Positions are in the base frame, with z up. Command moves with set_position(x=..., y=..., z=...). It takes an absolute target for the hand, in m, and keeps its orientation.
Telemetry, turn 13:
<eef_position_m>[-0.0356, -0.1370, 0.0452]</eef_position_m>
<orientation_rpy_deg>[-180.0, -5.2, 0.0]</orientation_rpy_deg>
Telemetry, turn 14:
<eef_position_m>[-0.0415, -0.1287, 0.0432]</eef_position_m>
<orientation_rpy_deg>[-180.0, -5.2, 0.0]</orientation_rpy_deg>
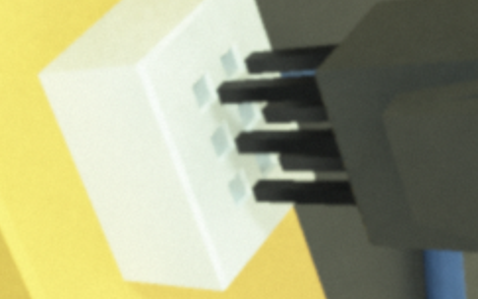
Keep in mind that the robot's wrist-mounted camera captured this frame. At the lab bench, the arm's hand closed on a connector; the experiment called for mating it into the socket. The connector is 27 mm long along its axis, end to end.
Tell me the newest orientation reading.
[-180.0, -5.2, 0.0]
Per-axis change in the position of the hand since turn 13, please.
[-0.0059, 0.0083, -0.0020]
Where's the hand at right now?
[-0.0415, -0.1287, 0.0432]
